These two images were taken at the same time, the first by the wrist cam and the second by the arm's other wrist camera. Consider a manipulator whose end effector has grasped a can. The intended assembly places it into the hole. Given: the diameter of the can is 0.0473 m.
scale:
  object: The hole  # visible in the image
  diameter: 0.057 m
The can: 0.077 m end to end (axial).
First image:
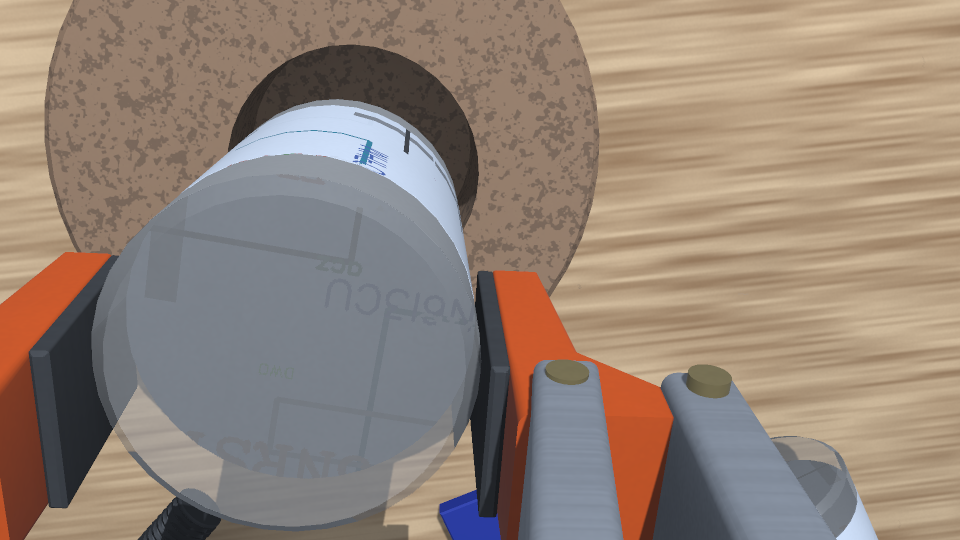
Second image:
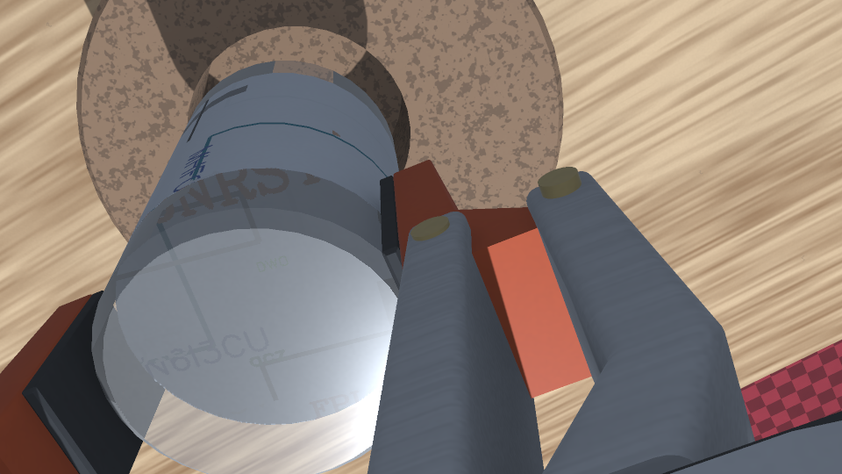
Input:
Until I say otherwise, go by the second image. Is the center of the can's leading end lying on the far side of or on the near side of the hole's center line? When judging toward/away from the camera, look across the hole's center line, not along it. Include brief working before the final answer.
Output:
Leading end at (291, 161), hole at (300, 137)
Gap along the axis ≈ 26.0 mm
Pushed straight in, it lands at (297, 123)
Its miss has a component of 13.8 px to the near side
Scale that way ≈ 3.68 px/mm
Offset = 13.8 / 3.68 = 3.8 mm
Answer: Near side
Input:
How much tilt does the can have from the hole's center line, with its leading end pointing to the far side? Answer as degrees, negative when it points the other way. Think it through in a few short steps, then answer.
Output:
Leading end at (291, 161)
50 mm back along its center line: (276, 270)
If it were straight, that would be at (275, 271)
The difference has a component of 1.4 px to the near side
At about 5.06 px/mm, that's 1.4 / 5.06 = 0.3 mm
Its rear end leans asin(0.3 / 50) = 0° that way
Answer: 0
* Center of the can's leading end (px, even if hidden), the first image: (341, 216)
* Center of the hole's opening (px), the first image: (354, 172)
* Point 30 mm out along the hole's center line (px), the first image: (344, 202)
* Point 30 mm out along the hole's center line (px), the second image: (294, 184)
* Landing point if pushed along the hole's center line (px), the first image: (350, 189)
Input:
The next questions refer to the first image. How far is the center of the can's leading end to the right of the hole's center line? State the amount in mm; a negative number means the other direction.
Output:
-1.1
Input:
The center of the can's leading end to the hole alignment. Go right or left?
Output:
Right
